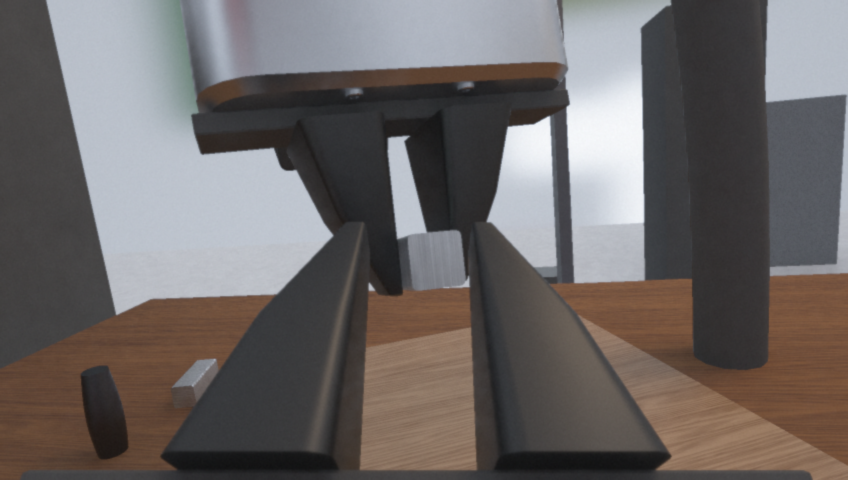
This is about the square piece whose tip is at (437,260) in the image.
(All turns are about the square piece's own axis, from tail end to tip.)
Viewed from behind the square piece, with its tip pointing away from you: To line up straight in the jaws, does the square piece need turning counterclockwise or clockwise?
Clockwise

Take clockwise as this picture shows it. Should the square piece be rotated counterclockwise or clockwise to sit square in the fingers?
Counterclockwise

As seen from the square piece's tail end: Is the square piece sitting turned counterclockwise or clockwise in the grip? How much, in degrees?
Counterclockwise, 4°
